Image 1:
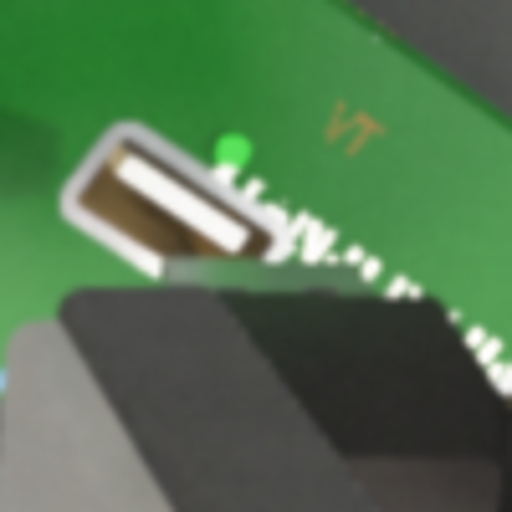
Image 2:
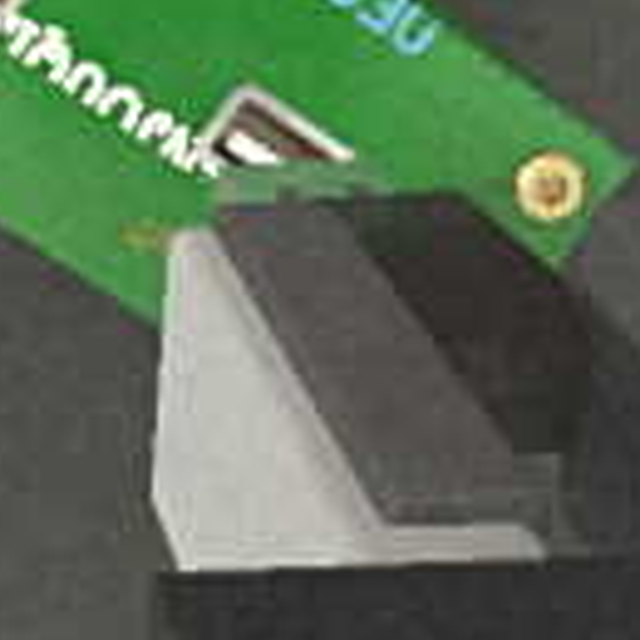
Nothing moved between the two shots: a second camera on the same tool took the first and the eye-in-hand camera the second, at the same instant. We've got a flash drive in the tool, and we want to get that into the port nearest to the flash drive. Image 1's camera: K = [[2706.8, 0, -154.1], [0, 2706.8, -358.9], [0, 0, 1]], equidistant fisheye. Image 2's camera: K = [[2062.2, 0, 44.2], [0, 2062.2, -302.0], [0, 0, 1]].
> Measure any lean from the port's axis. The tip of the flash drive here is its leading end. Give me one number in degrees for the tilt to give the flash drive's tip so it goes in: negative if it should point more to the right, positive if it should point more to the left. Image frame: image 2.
-7°

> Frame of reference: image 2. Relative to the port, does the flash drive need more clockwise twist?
Yes.

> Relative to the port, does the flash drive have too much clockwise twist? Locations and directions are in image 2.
No.

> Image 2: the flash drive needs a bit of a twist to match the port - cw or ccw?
cw

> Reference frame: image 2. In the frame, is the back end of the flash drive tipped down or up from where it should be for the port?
down

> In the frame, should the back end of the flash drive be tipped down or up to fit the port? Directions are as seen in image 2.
up

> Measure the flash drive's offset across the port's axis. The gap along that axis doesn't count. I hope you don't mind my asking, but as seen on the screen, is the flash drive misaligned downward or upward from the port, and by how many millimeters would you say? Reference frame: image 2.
Upward, 1.7 mm

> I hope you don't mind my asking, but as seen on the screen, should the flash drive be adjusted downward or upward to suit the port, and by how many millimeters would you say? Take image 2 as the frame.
Downward, 1.7 mm

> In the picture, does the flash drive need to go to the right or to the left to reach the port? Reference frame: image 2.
It needs to go to the right.

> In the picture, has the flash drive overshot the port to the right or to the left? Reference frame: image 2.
It has overshot to the left.
